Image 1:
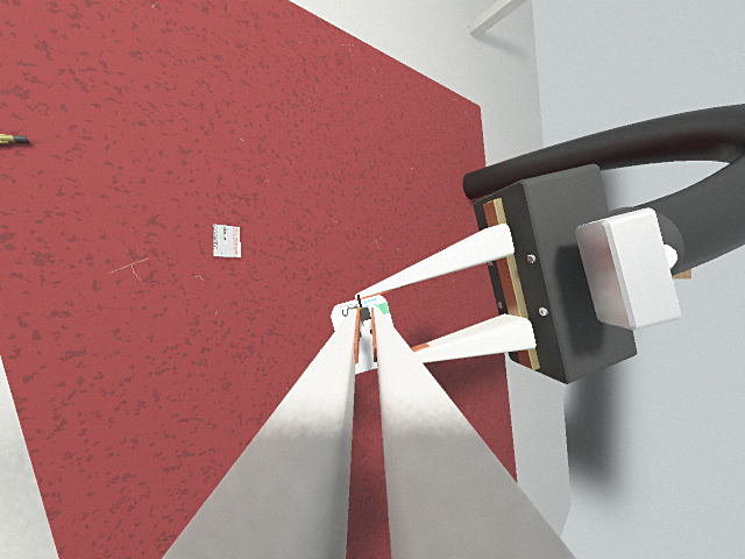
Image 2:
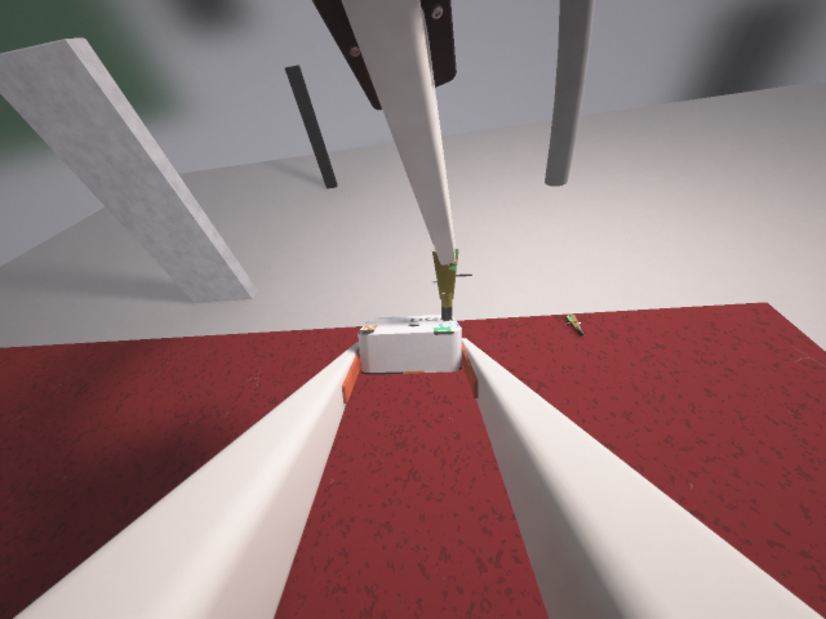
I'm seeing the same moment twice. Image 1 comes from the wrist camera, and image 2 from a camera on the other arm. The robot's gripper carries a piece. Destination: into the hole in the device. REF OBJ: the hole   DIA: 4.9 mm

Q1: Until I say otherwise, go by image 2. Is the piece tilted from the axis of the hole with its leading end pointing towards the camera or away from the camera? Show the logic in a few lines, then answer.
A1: If it were straight, the piece would be seen about 79° from end-on
It's seen about 71° from end-on
Its rear end leans 79 - 71 = 8° towards the camera, so its leading end points away from the camera
=> Away
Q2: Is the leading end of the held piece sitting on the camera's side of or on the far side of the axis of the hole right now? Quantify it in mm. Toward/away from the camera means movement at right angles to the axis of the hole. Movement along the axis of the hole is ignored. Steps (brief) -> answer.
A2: Image 2: leading end at [447, 319], hole at [413, 325]
Image 1: leading end at [356, 310], hole at [373, 330]
Let g be the gap along the axis, d the offset away from image 2's camera, and s the offset to the right in image 2
s ≈ 14.0 mm
In image 2 it looks 2.0 mm out along the axis: 0.98 g + 0.21 d - 0.01 s = 2.0
In image 1 it looks -4.3 mm across the axis (right is positive): -0.98 d + 0.18 s = -4.3
Solving: g = 0.7 mm, d = 7.0 mm
=> Far side, 7.0 mm
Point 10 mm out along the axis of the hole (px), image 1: [375, 335]
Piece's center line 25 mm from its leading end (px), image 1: [365, 317]
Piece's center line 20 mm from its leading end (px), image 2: [445, 273]
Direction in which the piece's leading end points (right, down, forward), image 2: [0.06, 0.96, 0.29]
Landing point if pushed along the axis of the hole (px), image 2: [447, 320]
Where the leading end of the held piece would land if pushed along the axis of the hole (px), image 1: [356, 310]
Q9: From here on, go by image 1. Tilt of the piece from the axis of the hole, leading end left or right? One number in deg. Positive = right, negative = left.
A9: -7
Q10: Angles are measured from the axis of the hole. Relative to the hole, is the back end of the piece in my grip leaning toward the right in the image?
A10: Yes
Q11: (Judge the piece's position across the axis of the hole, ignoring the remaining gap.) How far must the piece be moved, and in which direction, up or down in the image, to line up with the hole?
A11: 12.2 mm down
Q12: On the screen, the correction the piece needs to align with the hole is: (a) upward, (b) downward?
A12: (b) downward
